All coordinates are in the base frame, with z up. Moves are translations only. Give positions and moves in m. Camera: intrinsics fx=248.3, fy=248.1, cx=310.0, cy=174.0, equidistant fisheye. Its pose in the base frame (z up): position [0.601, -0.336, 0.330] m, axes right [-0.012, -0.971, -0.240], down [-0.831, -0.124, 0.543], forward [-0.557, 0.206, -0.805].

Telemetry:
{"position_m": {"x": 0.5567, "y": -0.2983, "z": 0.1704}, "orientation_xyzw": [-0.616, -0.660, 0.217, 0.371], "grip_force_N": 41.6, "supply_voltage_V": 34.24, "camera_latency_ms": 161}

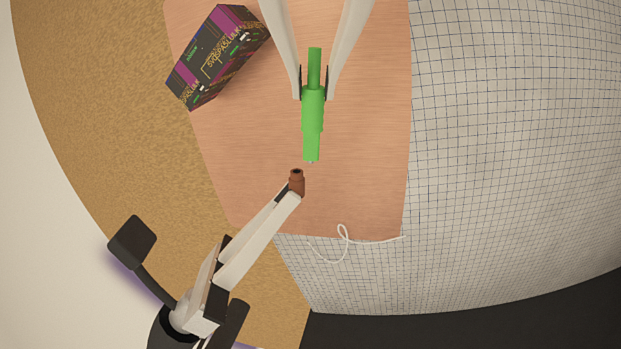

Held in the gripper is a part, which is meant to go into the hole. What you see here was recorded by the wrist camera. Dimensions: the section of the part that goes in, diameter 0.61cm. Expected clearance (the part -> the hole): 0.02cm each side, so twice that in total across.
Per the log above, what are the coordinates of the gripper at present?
{"x": 0.5567, "y": -0.2983, "z": 0.1704}
